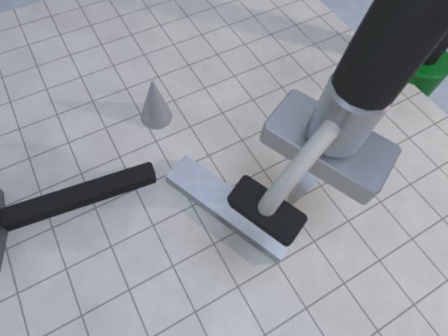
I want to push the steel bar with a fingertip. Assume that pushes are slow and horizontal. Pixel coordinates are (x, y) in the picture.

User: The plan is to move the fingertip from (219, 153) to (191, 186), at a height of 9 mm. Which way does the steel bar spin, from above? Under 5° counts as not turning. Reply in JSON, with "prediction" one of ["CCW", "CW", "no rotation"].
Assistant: {"prediction": "CCW"}
